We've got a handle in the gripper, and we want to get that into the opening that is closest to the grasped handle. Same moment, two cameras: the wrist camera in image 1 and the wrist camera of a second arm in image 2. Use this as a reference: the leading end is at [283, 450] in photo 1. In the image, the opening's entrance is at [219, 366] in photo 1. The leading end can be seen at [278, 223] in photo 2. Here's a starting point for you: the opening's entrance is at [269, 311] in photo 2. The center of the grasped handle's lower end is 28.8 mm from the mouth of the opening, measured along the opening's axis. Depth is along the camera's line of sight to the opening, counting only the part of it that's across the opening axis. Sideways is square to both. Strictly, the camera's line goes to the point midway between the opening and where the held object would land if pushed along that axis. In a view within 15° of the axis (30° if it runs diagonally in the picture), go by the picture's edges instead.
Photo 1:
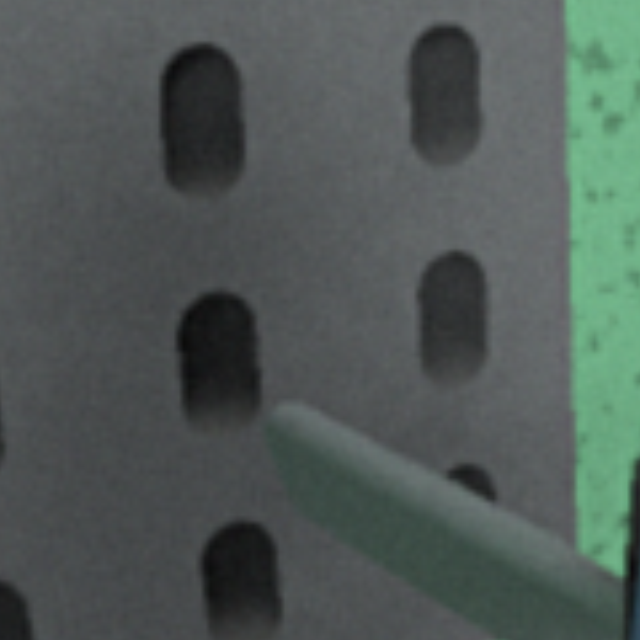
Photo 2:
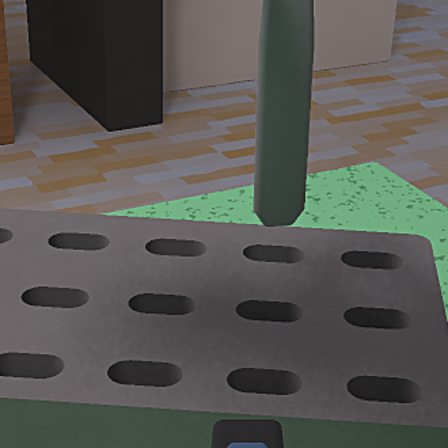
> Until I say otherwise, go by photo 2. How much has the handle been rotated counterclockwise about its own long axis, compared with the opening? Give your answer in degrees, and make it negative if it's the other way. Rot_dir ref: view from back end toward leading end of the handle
+16

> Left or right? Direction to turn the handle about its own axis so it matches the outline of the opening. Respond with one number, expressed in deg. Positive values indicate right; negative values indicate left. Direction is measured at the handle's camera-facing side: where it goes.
-16
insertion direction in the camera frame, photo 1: [-0.63, -0.15, 0.76]
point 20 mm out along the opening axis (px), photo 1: [291, 410]
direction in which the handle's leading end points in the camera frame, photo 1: [-0.65, -0.13, 0.75]
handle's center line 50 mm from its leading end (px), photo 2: [287, 21]
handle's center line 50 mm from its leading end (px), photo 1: [575, 617]
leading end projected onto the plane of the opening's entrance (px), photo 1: [180, 380]

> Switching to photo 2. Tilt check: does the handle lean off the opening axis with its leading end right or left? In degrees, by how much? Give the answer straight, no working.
right, 1°

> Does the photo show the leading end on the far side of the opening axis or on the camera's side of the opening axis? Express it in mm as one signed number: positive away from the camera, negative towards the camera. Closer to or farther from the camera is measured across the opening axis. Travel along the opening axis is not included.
-5

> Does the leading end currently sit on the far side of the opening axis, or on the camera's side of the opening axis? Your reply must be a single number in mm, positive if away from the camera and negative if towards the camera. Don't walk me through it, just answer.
-5

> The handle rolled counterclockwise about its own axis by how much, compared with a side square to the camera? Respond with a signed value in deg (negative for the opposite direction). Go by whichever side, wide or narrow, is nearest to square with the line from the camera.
+15
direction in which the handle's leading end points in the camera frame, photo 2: [-0.02, 0.86, 0.51]
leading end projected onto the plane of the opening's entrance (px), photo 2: [272, 321]

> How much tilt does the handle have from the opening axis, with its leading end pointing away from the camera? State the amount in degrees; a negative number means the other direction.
-1
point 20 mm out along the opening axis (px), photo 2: [273, 245]
